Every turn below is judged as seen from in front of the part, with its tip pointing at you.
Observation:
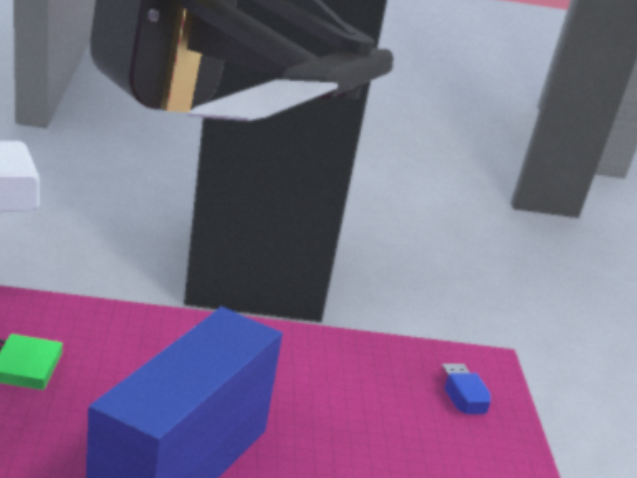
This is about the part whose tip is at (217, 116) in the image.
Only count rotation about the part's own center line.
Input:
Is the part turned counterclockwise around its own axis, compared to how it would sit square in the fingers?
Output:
yes
